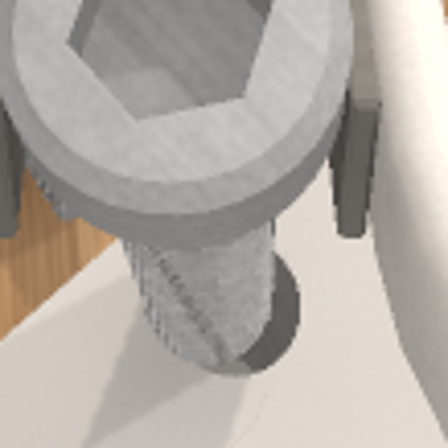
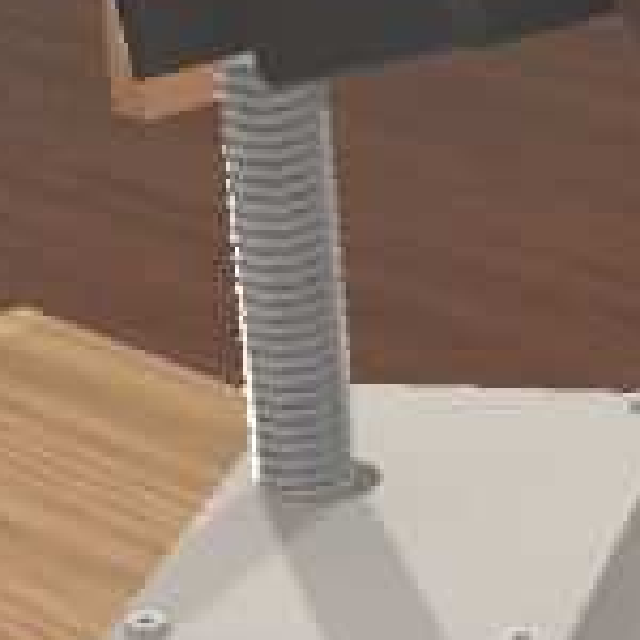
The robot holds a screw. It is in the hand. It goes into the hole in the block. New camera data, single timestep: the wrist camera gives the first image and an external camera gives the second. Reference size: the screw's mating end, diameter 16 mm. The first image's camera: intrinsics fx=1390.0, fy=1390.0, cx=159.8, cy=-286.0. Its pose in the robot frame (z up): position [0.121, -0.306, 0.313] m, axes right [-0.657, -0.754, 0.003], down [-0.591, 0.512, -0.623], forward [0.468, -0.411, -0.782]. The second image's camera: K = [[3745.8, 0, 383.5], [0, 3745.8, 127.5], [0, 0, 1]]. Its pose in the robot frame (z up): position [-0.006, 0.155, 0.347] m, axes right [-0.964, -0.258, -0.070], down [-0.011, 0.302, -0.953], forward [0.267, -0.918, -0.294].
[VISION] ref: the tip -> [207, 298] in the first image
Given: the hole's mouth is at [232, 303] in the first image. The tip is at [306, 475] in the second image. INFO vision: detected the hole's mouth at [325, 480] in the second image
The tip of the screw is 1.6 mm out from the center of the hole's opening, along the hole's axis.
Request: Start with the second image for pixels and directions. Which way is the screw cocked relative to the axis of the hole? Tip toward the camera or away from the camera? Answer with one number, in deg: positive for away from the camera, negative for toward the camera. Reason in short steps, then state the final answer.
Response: Tip at [306, 475]
50 mm back along its center line: [280, 172]
If it were straight, that would be at [280, 159]
The difference has a component of 11.0 px toward the camera
At about 2.07 px/mm, that's 11.0 / 2.07 = 5.3 mm
Its rear end leans asin(5.3 / 50) = 6° that way, so its tip points away from the camera
=> 6
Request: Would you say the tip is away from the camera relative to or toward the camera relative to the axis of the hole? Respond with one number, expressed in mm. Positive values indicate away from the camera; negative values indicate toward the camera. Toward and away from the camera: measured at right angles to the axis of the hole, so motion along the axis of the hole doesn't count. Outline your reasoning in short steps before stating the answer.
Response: The second image: tip at [306, 475], hole at [325, 480]
The first image: tip at [207, 298], hole at [232, 303]
Let g be the gap along the axis, d the offset away from the second image's camera, and s the offset to the right in the second image
s ≈ -2.8 mm
In the second image it looks 0.9 mm out along the axis: 0.92 g + 0.38 d = 0.9
In the first image it looks 0.0 mm out along the axis: 0.27 g + 0.9 d - 0.34 s = 0.0
Solving: g = 1.6 mm, d = -1.5 mm
=> -1.5
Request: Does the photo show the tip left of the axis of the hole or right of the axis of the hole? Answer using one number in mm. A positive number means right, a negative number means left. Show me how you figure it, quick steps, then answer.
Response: Tip at [306, 475], hole at [325, 480]
Gap along the axis ≈ 1.6 mm
Pushed straight in, it lands at [307, 485]
Its miss has a component of 18.4 px left
Scale that way ≈ 6.63 px/mm
Offset = 18.4 / 6.63 = 2.8 mm
=> -2.8
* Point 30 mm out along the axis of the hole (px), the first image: [244, 223]
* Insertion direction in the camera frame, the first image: [0.00, 0.62, 0.78]
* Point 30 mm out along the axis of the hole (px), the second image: [310, 293]
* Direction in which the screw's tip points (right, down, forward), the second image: [0.07, 0.92, 0.39]
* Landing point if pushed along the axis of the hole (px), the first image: [207, 302]
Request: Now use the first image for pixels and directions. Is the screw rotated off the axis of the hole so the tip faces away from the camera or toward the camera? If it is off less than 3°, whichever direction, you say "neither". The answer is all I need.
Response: Away
